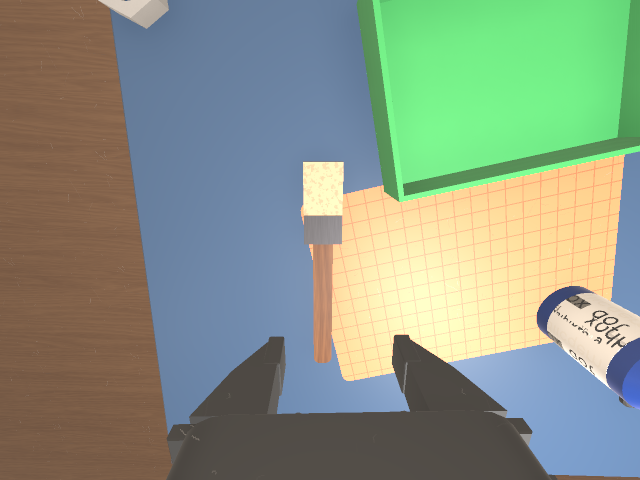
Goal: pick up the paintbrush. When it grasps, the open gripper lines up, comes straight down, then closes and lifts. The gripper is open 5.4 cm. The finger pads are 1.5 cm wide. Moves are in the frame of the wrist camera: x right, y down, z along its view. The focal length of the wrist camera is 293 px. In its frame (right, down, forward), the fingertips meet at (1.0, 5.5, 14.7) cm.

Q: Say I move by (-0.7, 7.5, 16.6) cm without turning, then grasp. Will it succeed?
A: No

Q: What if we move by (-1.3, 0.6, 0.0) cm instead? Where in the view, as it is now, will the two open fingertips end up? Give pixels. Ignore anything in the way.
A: (258, 363) and (365, 361)

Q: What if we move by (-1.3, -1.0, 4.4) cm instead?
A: (273, 310) and (356, 309)
